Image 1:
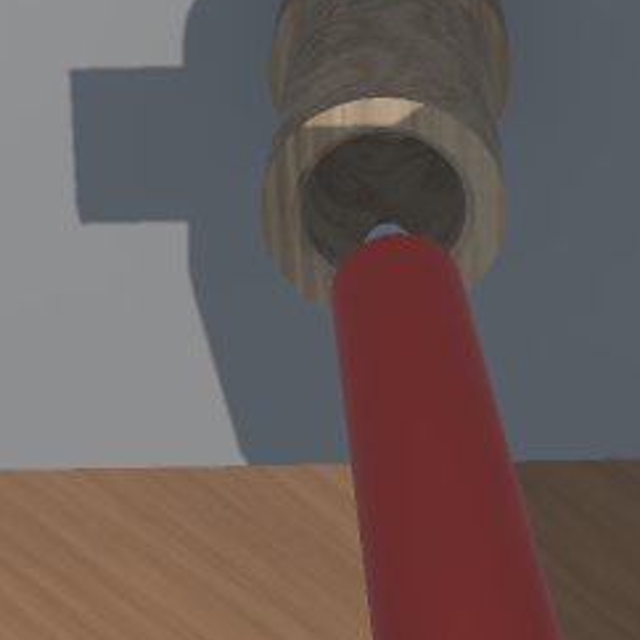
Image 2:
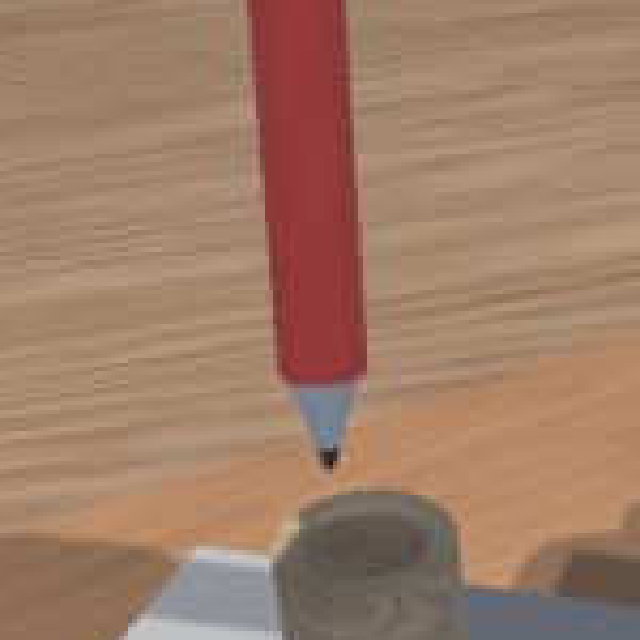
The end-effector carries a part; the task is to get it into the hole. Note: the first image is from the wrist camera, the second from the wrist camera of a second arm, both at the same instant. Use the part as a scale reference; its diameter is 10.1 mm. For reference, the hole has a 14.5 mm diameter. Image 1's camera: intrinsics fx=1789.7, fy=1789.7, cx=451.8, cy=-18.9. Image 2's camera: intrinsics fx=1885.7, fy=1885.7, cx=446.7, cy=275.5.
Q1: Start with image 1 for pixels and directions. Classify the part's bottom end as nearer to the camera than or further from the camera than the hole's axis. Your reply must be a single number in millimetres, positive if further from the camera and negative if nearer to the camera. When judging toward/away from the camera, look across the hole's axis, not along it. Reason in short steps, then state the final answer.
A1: Image 1: leading end at x=383, y=223, hole at x=383, y=212
Image 2: leading end at x=329, y=468, hole at x=364, y=539
Let g be the gap along the axis, d the offset away from image 1's camera, and s the offset to the right in image 1
s ≈ 0.0 mm
In image 1 it looks 0.9 mm out along the axis: 0.43 g + 0.9 d = 0.9
In image 2 it looks 8.4 mm out along the axis: 0.84 g - 0.26 d + 0.48 s = 8.4
Solving: g = 9.0 mm, d = -3.3 mm
So: -3.3
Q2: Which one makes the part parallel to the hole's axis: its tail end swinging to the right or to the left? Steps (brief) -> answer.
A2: Leading end at x=383, y=223
50 mm back along its center line: x=461, y=616
If it were straight, that would be at x=366, y=623
The difference has a component of 94.1 px to the right
At about 18.04 px/mm, that's 94.1 / 18.04 = 5.2 mm
Its tail end leans asin(5.2 / 50) = 6° that way, so its leading end points to the left
So: left
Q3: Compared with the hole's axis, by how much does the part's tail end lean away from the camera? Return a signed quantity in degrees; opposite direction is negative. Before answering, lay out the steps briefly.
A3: If it were straight, the part would be seen about 26° from end-on
It's seen about 26° from end-on
Its tail end leans 26 - 26 = 0°
So: 0
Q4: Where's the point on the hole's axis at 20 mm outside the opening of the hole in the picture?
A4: x=379, y=326
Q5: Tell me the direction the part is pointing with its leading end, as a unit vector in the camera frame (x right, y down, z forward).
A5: [-0.12, -0.31, 0.94]
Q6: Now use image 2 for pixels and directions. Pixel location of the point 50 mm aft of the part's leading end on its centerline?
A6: x=298, y=33
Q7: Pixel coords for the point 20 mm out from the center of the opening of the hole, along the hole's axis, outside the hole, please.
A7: x=346, y=387
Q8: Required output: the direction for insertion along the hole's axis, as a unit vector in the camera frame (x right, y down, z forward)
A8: [0.08, 0.90, 0.43]
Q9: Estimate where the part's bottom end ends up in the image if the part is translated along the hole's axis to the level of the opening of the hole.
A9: x=337, y=535
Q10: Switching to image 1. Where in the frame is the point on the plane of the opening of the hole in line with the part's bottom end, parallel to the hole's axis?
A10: x=384, y=177
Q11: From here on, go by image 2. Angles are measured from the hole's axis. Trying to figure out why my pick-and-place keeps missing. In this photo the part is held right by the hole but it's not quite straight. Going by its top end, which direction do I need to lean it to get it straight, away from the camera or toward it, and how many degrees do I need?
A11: Toward the camera, 6°
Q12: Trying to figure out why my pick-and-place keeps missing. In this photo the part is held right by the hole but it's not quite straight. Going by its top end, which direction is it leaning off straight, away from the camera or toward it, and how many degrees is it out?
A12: Away from the camera, 6°
